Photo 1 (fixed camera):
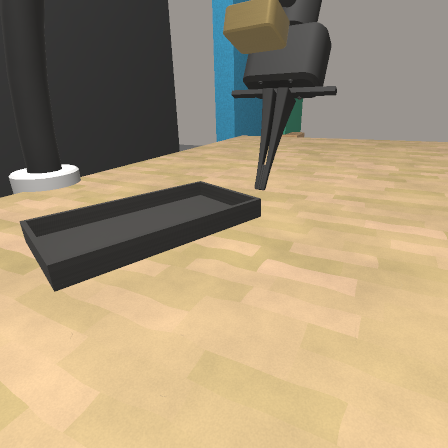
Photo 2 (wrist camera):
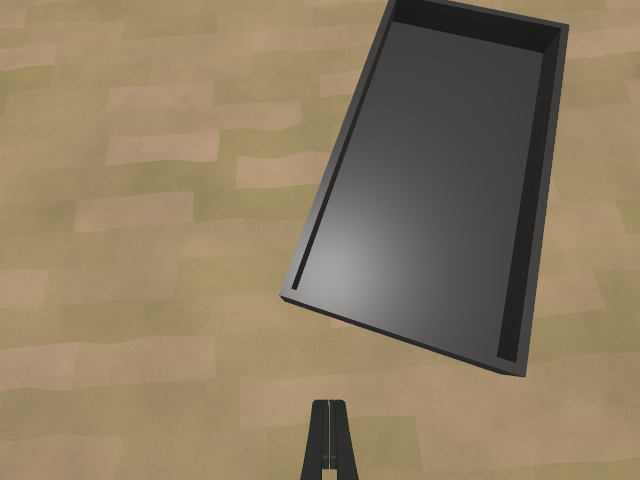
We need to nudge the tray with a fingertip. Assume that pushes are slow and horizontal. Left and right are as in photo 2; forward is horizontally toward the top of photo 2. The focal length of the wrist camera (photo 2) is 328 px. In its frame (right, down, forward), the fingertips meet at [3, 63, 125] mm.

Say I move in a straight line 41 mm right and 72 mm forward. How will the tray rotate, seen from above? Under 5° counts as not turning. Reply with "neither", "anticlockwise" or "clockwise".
neither
